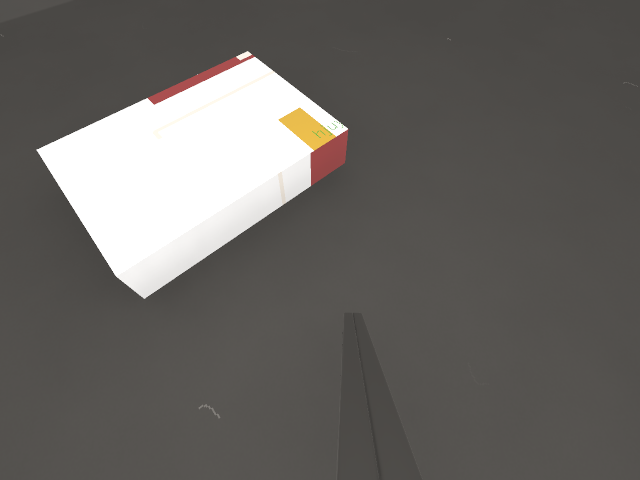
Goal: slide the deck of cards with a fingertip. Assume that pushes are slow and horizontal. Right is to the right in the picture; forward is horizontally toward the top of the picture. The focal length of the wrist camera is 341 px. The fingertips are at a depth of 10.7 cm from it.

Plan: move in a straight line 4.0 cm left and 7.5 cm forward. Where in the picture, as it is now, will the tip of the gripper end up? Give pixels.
(250, 143)

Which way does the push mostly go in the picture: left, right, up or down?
up

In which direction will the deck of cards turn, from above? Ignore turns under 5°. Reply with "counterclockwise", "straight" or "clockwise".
counterclockwise
